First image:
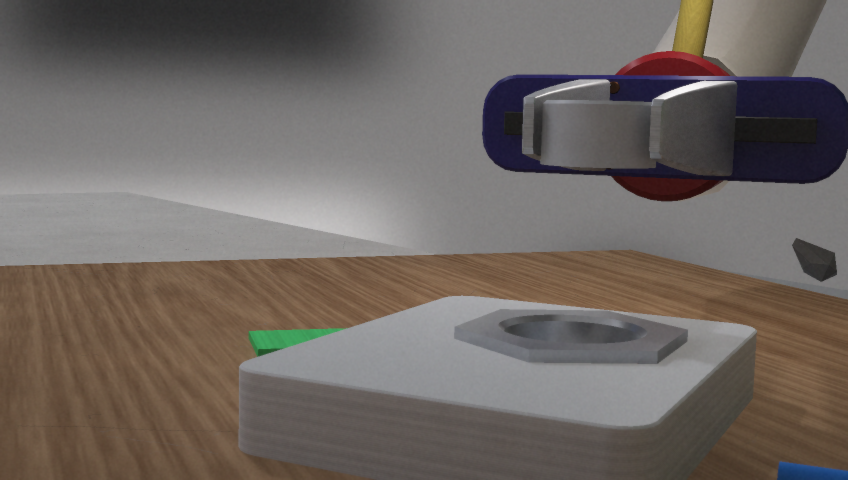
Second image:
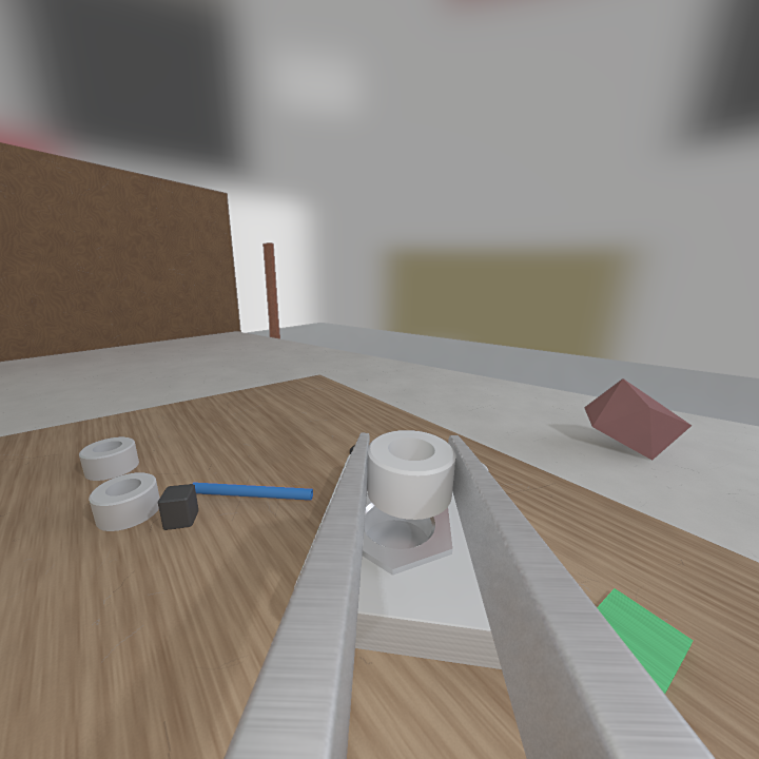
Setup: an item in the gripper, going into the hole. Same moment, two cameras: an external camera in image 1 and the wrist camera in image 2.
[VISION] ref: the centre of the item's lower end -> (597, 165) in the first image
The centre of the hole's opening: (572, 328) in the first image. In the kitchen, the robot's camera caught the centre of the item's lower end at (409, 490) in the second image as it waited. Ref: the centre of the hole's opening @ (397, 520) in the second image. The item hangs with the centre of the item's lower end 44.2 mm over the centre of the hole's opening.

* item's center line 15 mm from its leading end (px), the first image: (599, 116)
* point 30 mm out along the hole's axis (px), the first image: (576, 221)
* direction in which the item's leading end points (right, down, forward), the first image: [-0.02, 0.99, 0.11]
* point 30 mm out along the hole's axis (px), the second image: (399, 472)
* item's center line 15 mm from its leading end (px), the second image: (410, 458)
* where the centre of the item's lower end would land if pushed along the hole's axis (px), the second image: (404, 573)
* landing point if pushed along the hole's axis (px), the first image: (591, 307)

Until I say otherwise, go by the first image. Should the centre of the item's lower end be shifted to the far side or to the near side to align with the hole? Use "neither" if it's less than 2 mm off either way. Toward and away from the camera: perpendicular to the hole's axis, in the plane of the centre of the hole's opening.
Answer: near side

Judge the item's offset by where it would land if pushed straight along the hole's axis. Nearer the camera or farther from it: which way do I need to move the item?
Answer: Nearer the camera.

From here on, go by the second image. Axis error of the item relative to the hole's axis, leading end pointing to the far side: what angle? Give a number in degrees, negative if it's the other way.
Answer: 0
